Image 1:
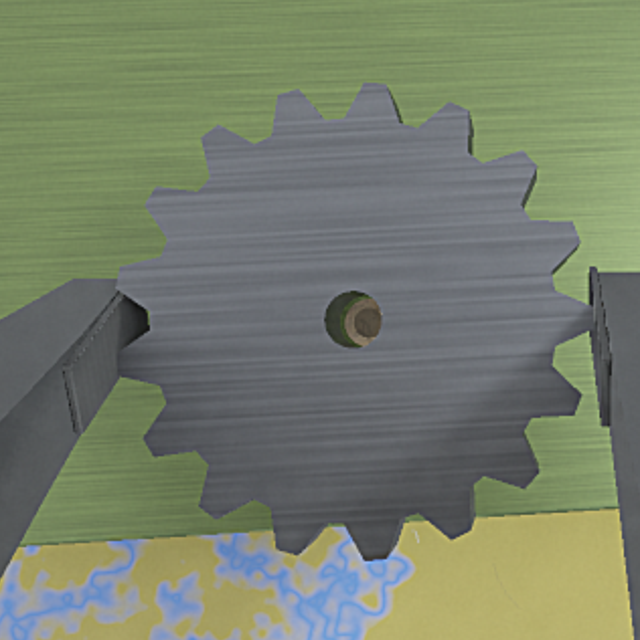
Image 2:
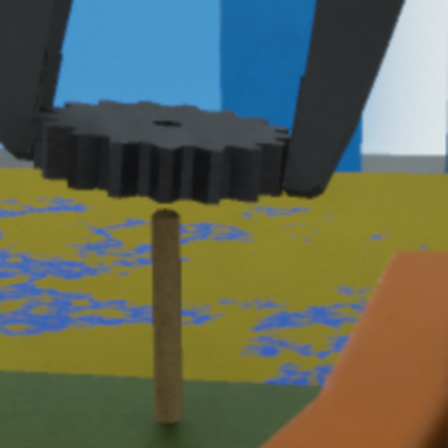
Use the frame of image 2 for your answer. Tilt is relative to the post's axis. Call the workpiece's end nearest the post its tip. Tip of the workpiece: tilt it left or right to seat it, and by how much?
Right by 4.1°
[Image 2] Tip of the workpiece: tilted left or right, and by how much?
Left by 4.1°
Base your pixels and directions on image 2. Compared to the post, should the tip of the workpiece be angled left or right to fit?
Right.
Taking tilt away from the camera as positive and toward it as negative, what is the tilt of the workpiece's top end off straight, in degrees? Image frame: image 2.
-2.1°
